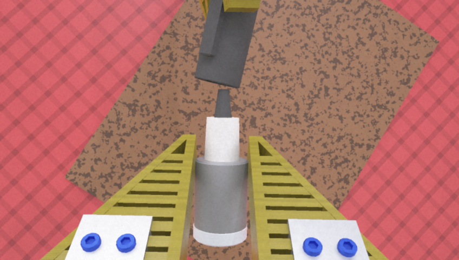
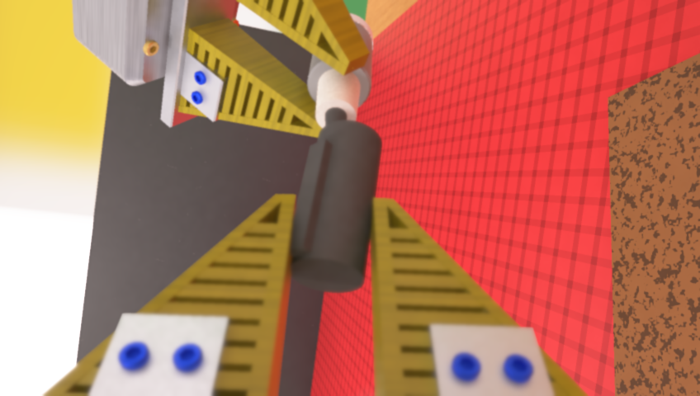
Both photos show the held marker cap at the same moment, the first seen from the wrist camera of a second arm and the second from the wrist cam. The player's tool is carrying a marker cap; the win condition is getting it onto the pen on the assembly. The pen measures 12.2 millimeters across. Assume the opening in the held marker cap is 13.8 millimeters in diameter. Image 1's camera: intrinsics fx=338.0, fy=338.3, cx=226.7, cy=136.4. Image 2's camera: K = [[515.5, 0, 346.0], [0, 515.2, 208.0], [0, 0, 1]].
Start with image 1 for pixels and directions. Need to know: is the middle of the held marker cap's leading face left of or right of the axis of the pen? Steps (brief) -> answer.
Leading end at [216, 83], pen at [223, 89]
Gap along the axis ≈ 2.2 mm
Pushed straight on, it lands at [216, 89]
Its miss has a component of 6.9 px left
Scale that way ≈ 2.91 px/mm
Offset = 6.9 / 2.91 = 2.4 mm
Answer: left
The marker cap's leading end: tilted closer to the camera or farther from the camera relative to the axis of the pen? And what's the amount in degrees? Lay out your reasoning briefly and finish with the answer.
Leading end at [216, 83]
20 mm back along its center line: [229, 25]
If it were straight, that would be at [218, 24]
The difference has a component of 0.3 px closer to the camera
At about 0.69 px/mm, that's 0.3 / 0.69 = 0.4 mm
Its back end leans asin(0.4 / 20) = 1° that way, so its leading end points farther from the camera
Answer: 1° farther
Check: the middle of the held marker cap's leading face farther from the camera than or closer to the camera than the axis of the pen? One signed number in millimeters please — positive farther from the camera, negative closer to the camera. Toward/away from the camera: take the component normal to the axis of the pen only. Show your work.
Image 1: leading end at [216, 83], pen at [223, 89]
Image 2: leading end at [350, 141], pen at [333, 138]
Let g be the gap along the axis, d the offset away from image 1's camera, and s the offset to the right in image 1
s ≈ -2.4 mm
In image 1 it looks 2.1 mm out along the axis: 1.0 g - 0.05 d = 2.1
In image 2 it looks 4.3 mm across the axis (right is positive): 0.98 d - 0.22 s = 4.3
Solving: g = 2.3 mm, d = 3.8 mm
Answer: 3.8
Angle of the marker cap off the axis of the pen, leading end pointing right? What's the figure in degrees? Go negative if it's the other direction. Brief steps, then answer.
Leading end at [216, 83]
20 mm back along its center line: [229, 25]
If it were straight, that would be at [218, 24]
The difference has a component of 11.8 px right
At about 2.92 px/mm, that's 11.8 / 2.92 = 4.0 mm
Its back end leans asin(4.0 / 20) = 12° that way, so its leading end points left
Answer: -12
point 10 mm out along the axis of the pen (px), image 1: [224, 59]
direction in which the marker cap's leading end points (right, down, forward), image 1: [-0.23, 0.97, 0.11]
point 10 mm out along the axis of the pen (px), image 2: [330, 164]
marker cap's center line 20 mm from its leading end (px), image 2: [338, 207]
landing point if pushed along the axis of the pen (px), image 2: [350, 136]
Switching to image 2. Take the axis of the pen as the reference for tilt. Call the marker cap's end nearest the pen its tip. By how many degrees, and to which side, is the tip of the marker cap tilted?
4° to the right
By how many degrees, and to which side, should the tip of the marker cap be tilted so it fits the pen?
4° to the left
